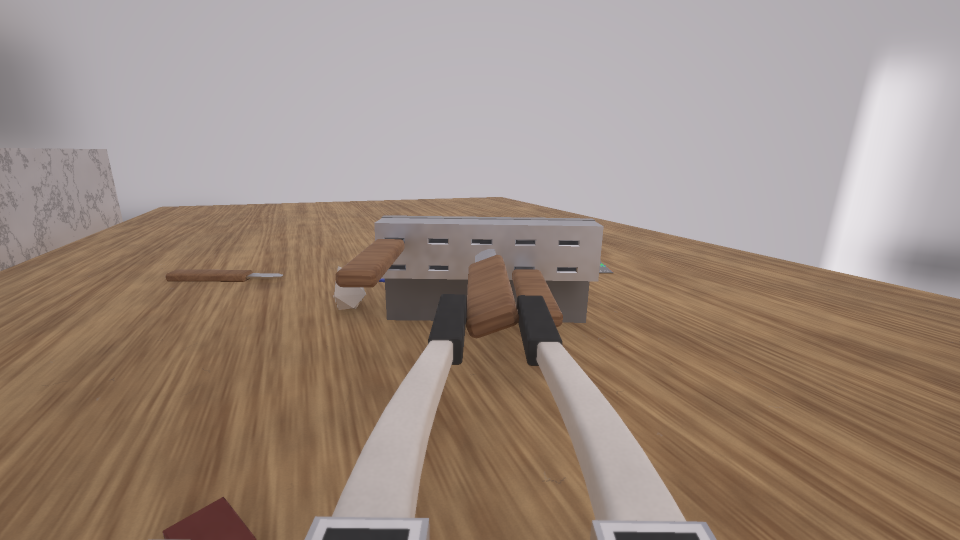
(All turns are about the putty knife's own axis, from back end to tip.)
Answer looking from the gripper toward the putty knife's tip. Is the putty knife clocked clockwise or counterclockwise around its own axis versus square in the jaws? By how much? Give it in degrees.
counterclockwise, 21.4 deg
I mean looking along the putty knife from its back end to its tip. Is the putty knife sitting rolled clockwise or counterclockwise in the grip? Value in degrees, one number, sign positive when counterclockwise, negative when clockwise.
21.4
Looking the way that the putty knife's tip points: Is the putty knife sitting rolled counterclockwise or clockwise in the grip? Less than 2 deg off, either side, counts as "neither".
counterclockwise
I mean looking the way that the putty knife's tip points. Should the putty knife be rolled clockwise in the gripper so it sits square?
yes
